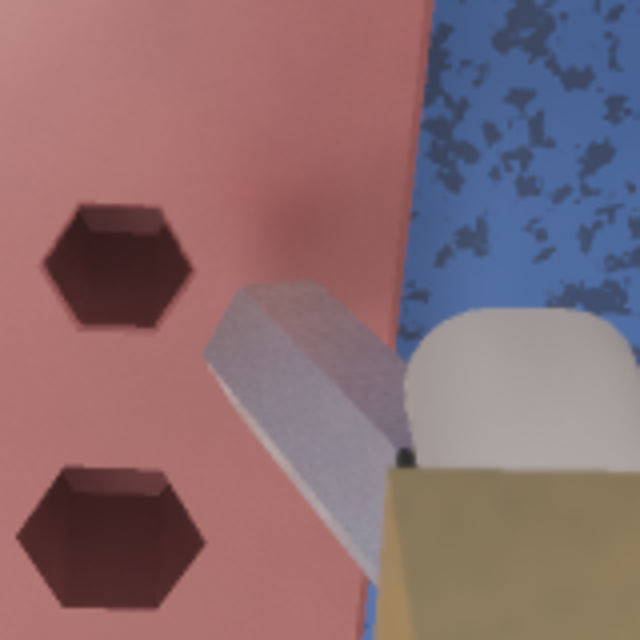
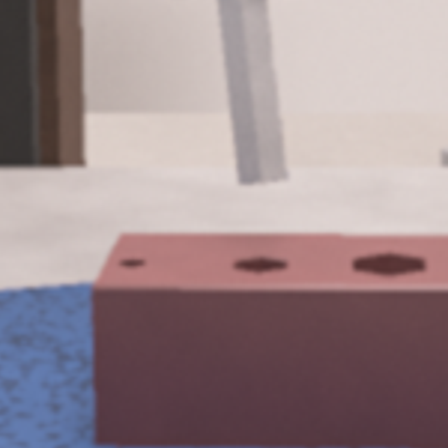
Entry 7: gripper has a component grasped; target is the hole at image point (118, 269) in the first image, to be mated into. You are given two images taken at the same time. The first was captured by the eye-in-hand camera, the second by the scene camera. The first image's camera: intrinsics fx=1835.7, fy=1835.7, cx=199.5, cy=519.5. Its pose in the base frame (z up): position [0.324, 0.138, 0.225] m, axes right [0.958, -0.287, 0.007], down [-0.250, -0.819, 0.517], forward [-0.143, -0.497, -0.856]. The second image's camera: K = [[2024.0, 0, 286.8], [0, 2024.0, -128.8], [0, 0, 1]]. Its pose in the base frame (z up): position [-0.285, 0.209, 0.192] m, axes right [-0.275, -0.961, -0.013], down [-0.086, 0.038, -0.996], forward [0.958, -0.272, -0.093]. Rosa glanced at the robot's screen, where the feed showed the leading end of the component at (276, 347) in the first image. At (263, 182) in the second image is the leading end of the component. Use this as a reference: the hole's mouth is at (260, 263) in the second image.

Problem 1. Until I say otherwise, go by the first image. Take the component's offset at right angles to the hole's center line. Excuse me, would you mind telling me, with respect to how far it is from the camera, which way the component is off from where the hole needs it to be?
Too far from the camera
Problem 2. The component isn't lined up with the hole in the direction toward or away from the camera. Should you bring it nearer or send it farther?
Nearer
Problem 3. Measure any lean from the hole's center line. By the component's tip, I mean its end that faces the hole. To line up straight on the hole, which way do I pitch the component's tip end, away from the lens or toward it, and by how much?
Toward the lens, 6°
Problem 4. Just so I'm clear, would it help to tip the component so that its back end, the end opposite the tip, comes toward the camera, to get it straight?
No
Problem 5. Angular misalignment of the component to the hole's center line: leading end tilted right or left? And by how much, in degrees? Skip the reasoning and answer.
left, 15°
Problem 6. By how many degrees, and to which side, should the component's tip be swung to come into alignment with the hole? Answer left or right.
15 degrees, right
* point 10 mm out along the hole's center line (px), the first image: (115, 303)
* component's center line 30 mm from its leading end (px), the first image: (367, 445)
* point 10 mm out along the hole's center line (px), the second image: (259, 231)
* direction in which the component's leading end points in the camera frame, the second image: [0.12, 0.98, -0.16]
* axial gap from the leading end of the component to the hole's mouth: 20.2 mm
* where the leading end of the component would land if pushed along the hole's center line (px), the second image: (264, 246)
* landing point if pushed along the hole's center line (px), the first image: (269, 275)
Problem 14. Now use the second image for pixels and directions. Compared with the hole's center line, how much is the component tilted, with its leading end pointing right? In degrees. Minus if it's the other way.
6
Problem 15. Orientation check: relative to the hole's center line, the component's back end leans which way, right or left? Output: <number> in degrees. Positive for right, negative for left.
-6
